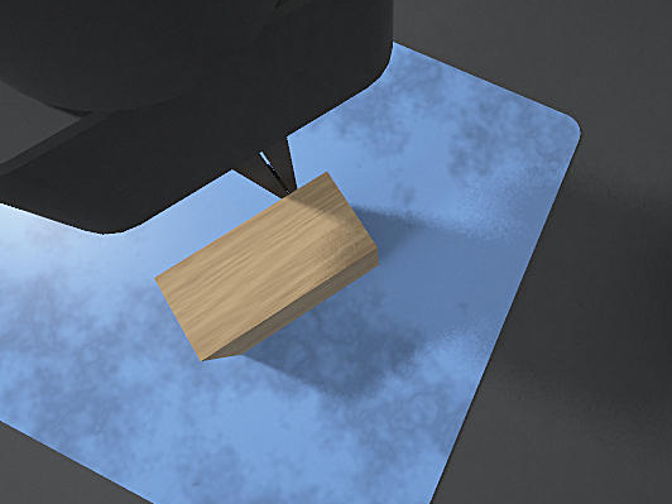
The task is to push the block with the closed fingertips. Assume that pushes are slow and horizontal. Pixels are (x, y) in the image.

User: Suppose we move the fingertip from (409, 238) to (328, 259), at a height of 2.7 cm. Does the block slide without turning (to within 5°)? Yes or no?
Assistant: Yes

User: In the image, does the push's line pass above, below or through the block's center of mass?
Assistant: Through it

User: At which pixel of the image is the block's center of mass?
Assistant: (280, 270)

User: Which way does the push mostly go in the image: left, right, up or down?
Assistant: left
